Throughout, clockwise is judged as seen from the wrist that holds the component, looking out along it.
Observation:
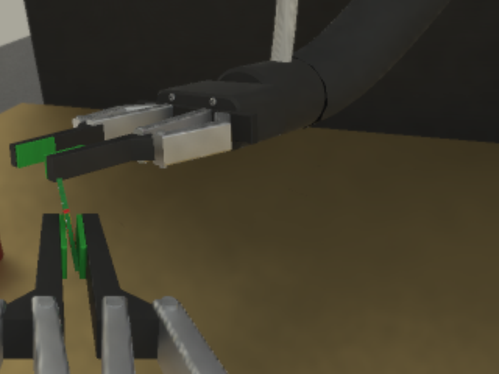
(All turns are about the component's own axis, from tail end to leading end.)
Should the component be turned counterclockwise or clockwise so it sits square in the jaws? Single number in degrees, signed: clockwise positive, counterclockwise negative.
11

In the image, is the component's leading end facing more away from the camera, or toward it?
away
